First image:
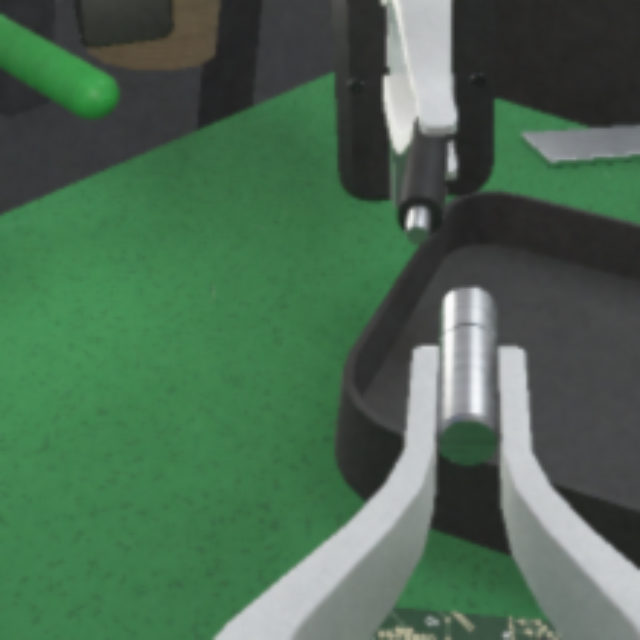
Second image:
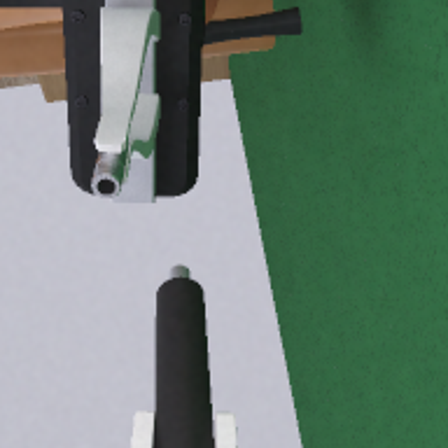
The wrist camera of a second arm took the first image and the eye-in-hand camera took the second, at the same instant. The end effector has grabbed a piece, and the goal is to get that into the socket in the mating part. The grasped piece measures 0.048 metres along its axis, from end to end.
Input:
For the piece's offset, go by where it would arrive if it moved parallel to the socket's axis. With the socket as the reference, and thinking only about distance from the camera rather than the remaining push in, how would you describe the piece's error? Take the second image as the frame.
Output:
Closer to the camera than the target
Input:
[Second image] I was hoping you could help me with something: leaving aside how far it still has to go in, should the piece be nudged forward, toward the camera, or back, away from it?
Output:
back
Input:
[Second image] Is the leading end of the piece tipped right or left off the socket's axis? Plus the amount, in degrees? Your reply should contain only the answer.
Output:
left, 3°
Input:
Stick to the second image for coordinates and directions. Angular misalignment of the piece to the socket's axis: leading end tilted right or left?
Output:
left
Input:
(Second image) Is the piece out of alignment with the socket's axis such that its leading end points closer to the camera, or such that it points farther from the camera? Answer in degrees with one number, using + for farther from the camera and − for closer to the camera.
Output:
-1
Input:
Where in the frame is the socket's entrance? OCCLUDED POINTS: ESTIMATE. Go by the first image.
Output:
(469, 309)
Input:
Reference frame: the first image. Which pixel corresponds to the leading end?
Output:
(417, 234)
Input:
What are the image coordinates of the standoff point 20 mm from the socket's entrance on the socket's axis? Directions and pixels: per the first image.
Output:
(469, 227)
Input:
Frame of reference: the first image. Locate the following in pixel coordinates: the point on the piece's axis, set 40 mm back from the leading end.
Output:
(430, 142)
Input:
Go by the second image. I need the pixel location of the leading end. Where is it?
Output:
(179, 273)
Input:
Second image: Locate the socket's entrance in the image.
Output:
(106, 186)
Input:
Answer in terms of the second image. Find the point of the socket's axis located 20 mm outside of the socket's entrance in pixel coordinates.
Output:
(96, 232)
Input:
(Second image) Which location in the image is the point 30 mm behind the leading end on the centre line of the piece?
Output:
(182, 390)
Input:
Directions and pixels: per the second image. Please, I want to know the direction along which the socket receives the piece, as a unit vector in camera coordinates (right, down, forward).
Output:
[-0.01, -0.42, 0.91]
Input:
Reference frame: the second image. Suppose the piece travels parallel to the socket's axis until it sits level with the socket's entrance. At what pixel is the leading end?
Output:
(184, 154)
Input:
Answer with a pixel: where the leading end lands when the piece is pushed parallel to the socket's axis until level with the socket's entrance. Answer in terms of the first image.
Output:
(399, 422)
